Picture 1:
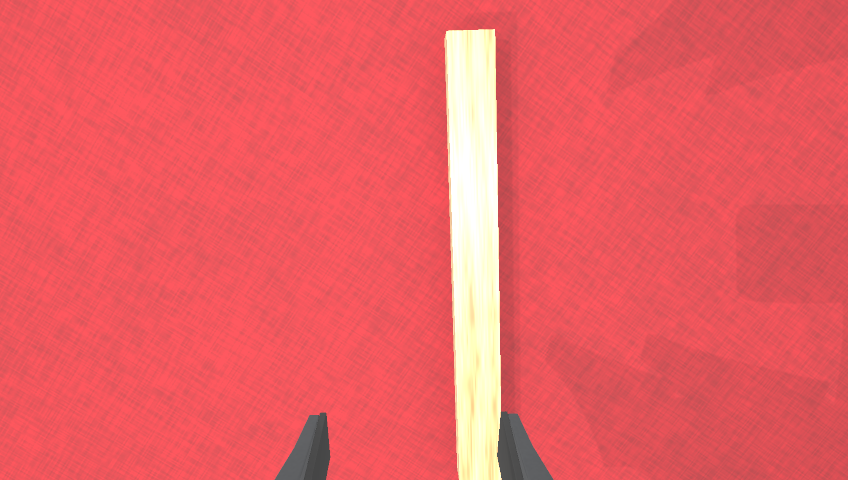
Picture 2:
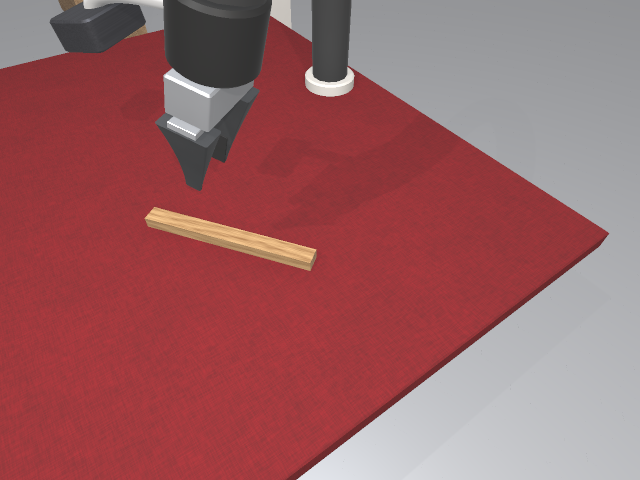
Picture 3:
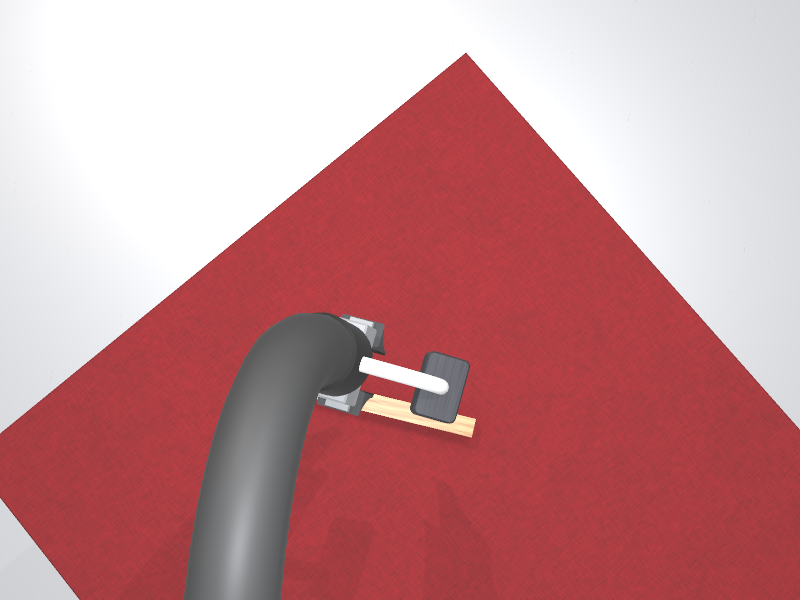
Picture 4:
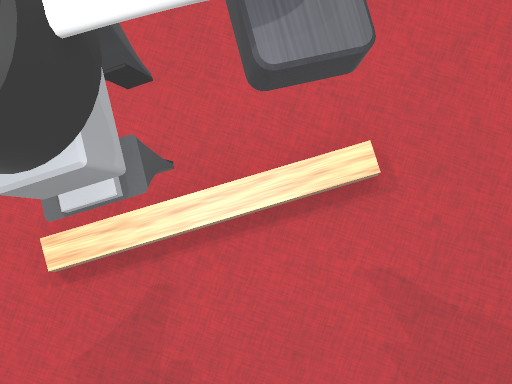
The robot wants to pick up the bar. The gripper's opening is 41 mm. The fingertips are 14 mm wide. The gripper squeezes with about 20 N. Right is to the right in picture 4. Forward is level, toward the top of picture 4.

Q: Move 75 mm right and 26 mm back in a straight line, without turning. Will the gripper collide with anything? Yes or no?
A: No
